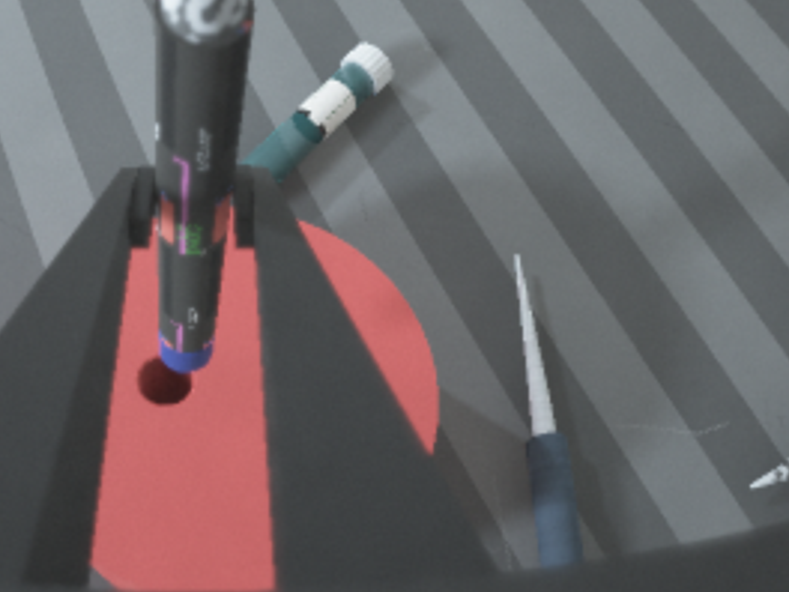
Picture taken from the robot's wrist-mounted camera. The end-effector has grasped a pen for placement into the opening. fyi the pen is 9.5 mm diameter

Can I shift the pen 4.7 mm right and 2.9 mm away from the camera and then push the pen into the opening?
No. That move goes the wrong way. Tilt the pen's rear end 3 deg left and 3 deg away from the camera, pivoting on its bottom. Move the pen 4.7 mm left and 2.9 mm away from the camera. Then guide it straight in.
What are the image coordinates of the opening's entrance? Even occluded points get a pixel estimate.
(166, 379)
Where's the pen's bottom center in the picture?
(186, 349)
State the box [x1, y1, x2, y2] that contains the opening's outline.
[138, 355, 193, 405]
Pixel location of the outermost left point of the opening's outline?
(139, 383)
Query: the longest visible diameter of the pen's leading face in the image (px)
42 px
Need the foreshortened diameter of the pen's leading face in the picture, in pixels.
39 px
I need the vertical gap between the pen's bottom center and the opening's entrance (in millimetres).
23.1 mm
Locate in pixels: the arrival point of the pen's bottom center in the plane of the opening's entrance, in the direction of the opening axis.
(191, 389)
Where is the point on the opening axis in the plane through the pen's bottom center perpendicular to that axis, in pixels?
(157, 338)
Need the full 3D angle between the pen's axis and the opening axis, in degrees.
4 deg
